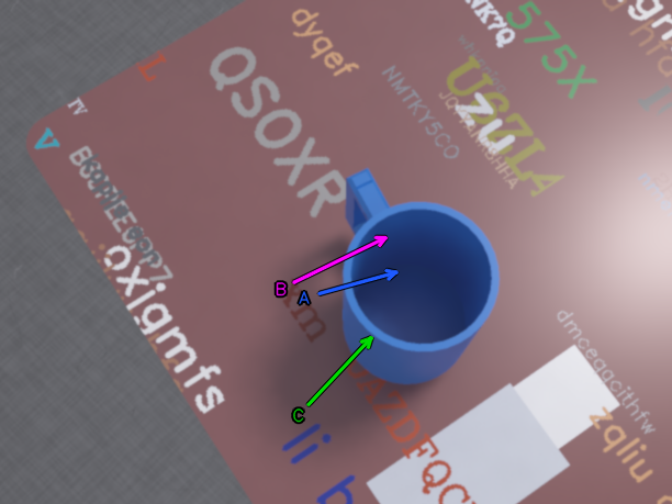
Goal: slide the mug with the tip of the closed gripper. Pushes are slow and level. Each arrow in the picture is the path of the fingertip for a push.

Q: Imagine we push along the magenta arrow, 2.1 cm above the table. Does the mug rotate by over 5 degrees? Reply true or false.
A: true
